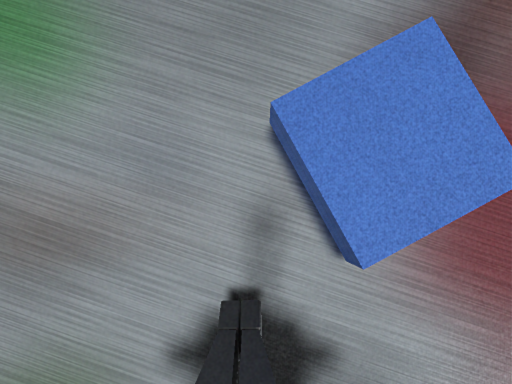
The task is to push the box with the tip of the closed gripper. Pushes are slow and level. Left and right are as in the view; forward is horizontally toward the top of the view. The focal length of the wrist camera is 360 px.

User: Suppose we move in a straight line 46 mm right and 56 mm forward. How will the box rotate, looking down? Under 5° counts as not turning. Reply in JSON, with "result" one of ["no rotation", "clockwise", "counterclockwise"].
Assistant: {"result": "no rotation"}

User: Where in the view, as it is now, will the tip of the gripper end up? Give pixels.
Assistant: (353, 180)

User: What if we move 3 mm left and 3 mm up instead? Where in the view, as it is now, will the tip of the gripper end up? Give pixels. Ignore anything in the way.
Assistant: (235, 318)

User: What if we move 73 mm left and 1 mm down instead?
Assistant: (65, 314)

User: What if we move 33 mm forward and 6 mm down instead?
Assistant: (243, 234)
